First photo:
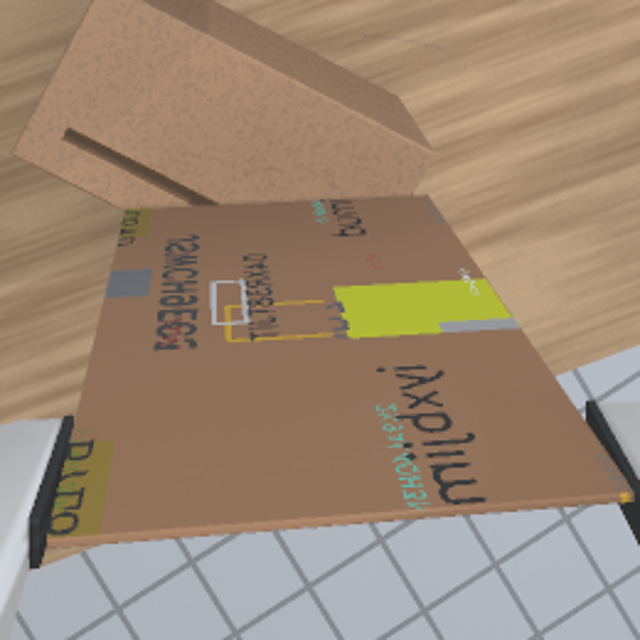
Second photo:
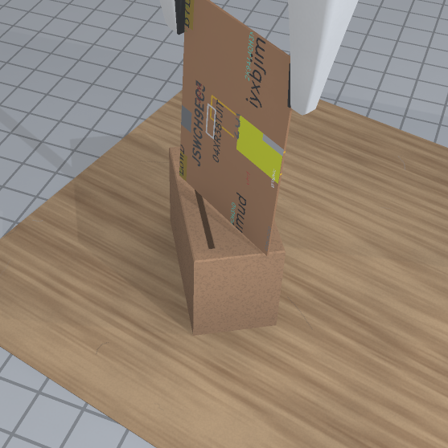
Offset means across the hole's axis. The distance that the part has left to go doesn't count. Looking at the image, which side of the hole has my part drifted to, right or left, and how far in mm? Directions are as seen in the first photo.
Right, 13.7 mm
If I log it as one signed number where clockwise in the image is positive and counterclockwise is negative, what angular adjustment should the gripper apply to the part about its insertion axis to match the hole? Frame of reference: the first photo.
29°
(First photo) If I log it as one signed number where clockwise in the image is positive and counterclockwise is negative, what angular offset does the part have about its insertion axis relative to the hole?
-29°
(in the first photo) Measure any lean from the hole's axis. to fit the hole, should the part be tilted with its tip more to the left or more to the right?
right
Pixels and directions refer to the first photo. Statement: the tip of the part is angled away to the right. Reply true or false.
false
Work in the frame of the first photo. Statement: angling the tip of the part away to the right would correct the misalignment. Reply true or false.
true
